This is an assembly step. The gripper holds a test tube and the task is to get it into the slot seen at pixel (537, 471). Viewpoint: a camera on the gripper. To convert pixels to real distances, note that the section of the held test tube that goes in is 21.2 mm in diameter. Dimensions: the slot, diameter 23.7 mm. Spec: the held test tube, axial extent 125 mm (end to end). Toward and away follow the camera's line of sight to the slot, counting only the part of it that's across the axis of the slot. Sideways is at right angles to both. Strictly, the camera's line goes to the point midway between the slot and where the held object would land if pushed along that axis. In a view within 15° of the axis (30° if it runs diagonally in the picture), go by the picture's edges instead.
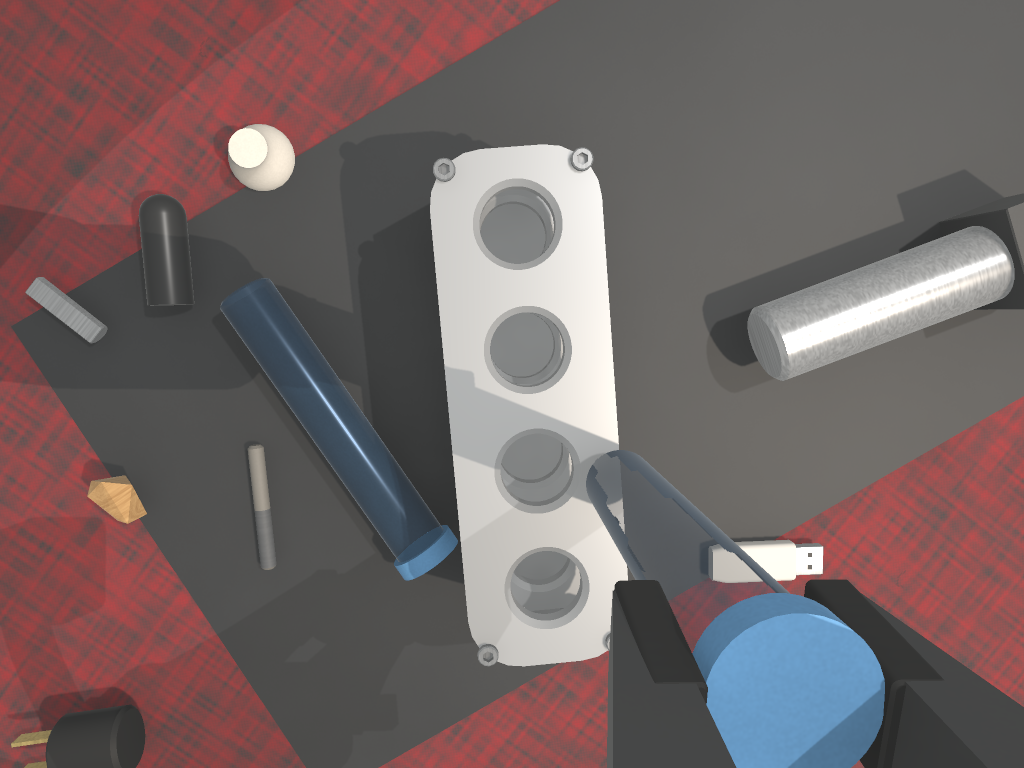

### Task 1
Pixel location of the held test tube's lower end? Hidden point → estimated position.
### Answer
(619, 482)

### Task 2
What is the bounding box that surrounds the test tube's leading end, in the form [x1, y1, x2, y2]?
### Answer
[589, 452, 649, 512]

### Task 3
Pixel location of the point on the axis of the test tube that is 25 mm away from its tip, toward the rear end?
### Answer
(636, 504)

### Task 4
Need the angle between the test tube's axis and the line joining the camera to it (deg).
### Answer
17.5

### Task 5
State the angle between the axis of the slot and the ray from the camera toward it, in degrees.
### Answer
13.6

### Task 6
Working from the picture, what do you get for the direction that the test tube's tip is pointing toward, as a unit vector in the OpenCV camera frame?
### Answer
[-0.04, -0.10, 0.99]

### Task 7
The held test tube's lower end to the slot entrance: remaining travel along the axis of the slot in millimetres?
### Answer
Hard to tell when looking along the axis: probably 0 to 11 mm. A side view would help.

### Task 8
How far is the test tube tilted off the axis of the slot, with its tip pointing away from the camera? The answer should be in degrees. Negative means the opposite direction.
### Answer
0.0

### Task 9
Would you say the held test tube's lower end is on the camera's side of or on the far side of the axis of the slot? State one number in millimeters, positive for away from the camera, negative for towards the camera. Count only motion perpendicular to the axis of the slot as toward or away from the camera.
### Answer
14.6

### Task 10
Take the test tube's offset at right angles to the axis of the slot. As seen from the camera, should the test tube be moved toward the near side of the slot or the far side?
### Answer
near

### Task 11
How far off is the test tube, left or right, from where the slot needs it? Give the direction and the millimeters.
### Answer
20.6 mm right
